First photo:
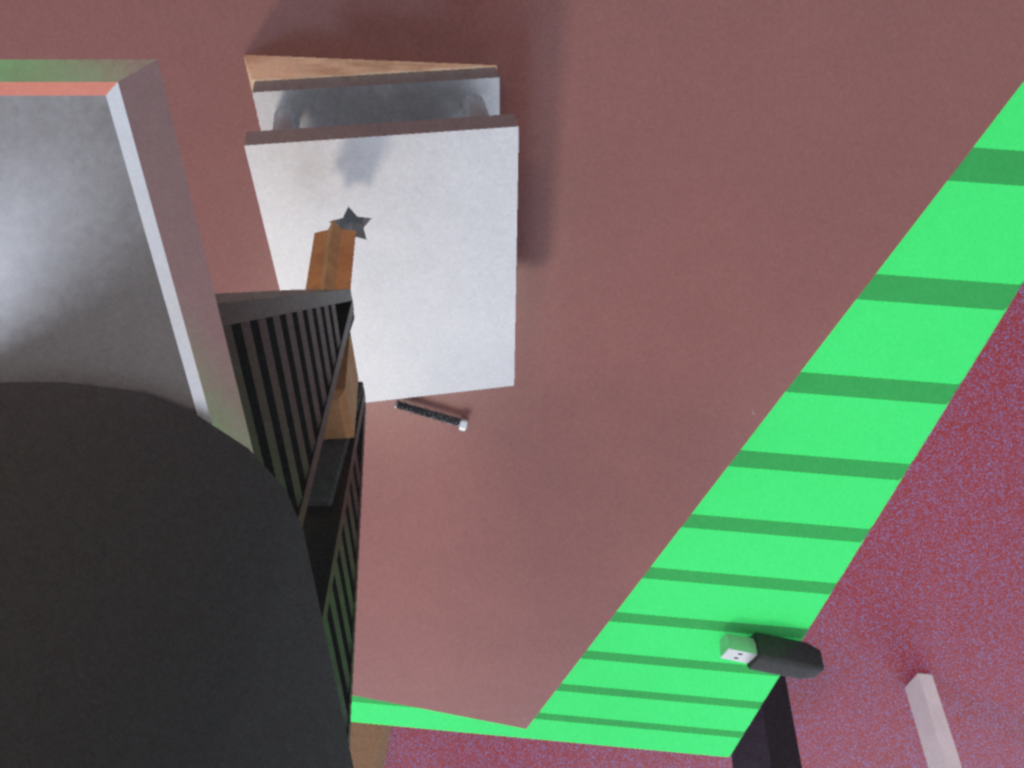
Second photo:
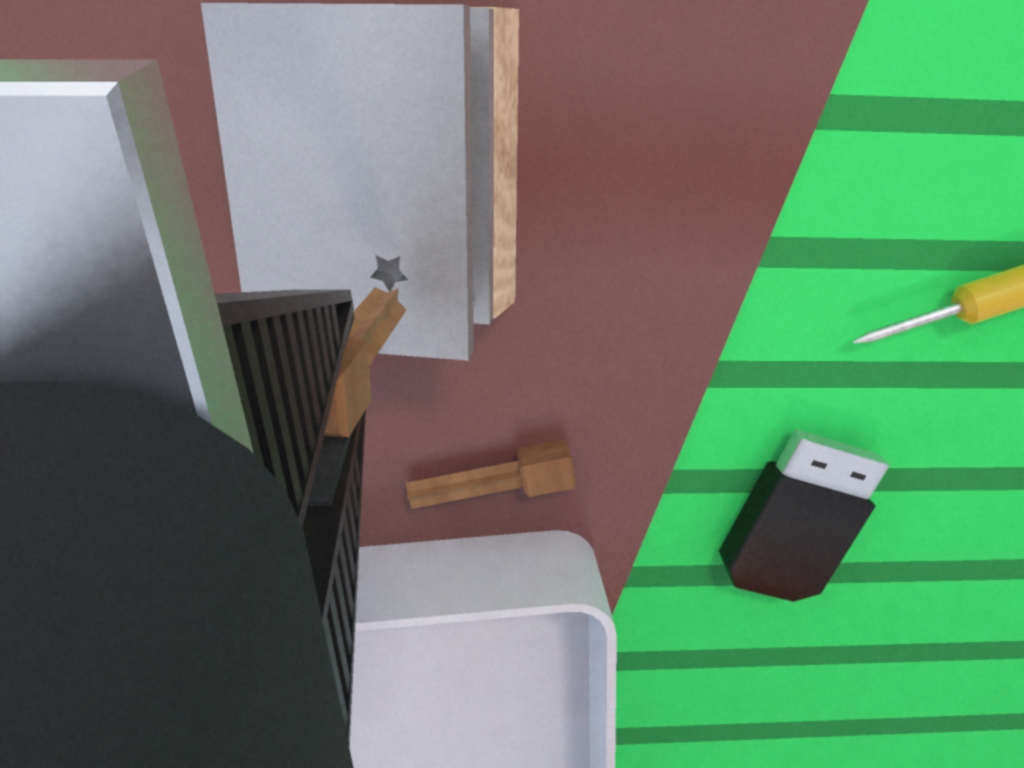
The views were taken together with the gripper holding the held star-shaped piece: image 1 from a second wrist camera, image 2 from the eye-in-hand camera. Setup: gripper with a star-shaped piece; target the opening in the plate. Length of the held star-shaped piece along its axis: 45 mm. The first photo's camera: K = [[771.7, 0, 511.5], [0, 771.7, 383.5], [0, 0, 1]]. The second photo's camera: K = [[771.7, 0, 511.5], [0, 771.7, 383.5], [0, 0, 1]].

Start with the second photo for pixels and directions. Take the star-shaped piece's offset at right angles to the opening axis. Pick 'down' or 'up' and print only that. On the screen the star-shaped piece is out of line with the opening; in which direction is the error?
down
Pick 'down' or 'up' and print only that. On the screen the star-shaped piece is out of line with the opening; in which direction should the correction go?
up
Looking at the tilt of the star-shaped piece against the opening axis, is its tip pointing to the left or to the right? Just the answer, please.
left
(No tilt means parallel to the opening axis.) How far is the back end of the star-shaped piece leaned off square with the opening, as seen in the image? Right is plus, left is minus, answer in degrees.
5°
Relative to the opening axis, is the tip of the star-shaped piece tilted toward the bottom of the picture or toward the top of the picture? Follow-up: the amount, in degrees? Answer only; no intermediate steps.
0°
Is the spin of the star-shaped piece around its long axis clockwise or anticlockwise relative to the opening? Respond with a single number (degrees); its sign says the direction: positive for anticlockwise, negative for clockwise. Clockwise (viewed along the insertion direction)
0
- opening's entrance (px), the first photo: (351, 225)
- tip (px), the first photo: (336, 237)
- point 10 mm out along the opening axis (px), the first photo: (352, 255)
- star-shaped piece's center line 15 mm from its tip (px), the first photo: (329, 288)
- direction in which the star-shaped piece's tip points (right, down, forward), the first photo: [-0.09, -0.70, 0.71]
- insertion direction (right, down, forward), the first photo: [-0.17, -0.69, 0.71]
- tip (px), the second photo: (387, 303)
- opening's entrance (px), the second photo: (388, 272)
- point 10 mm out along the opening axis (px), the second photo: (371, 287)
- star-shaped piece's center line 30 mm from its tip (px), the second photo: (341, 363)
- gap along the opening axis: 0.9 cm
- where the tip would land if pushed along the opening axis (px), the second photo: (401, 289)
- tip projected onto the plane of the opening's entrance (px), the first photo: (335, 211)
